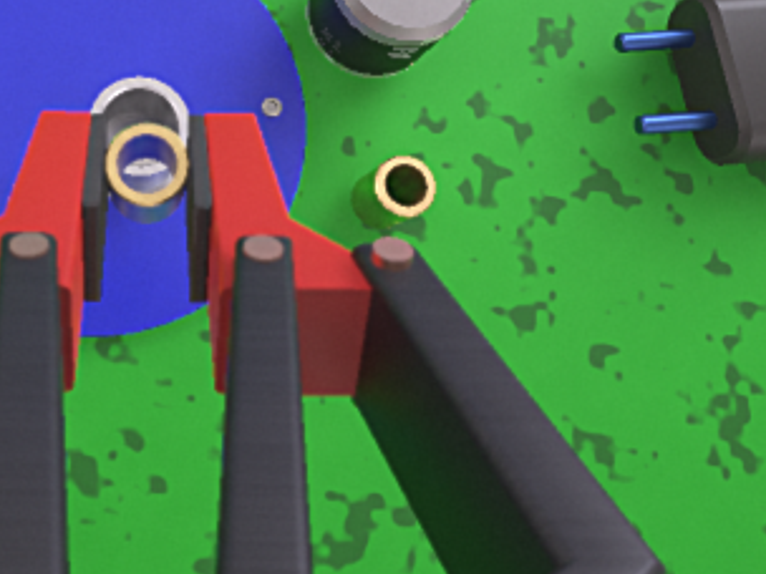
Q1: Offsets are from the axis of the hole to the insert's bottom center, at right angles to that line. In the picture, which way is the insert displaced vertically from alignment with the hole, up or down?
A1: Down
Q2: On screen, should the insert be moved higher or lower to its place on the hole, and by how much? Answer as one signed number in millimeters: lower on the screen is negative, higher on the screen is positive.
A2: +16.7 mm
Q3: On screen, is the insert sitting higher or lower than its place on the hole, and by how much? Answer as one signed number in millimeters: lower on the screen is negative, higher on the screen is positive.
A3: -16.7 mm
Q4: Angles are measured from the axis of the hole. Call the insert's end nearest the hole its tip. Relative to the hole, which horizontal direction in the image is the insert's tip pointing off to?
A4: Right
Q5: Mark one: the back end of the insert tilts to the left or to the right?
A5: left
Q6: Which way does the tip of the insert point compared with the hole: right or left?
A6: Right
